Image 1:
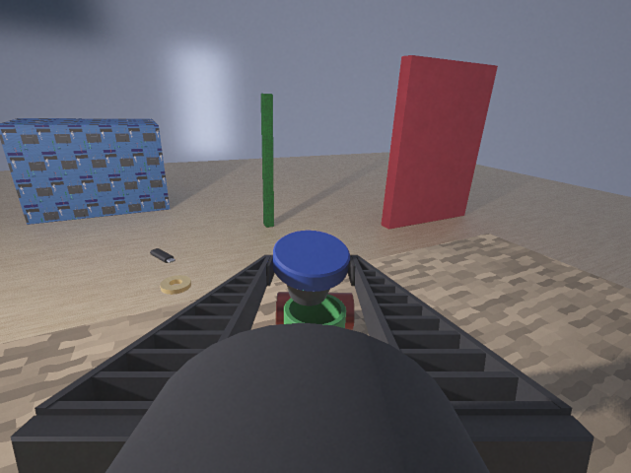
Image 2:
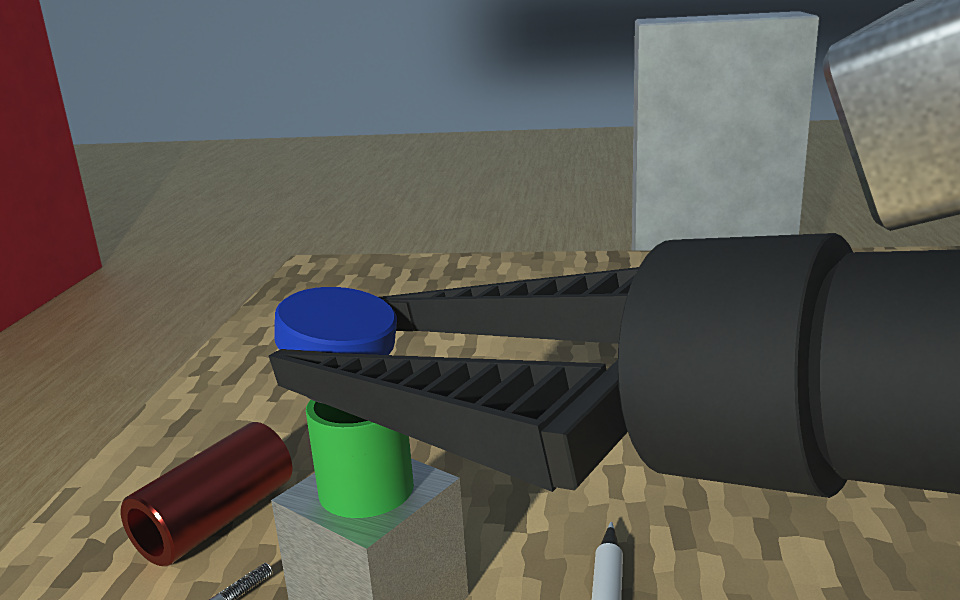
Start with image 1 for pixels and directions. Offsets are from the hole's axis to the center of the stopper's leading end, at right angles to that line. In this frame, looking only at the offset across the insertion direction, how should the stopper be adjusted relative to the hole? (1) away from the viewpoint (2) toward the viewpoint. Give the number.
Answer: 2
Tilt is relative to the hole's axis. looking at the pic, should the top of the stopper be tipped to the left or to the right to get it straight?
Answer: left
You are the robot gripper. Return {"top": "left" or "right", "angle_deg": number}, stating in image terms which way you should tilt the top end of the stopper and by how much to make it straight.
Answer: {"top": "left", "angle_deg": 2.6}
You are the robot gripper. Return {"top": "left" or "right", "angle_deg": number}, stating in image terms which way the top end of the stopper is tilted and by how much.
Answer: {"top": "right", "angle_deg": 2.6}
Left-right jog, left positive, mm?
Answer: -4 mm
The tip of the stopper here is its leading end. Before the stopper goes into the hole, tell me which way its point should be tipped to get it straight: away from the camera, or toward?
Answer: Toward
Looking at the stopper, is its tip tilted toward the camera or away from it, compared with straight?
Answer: away
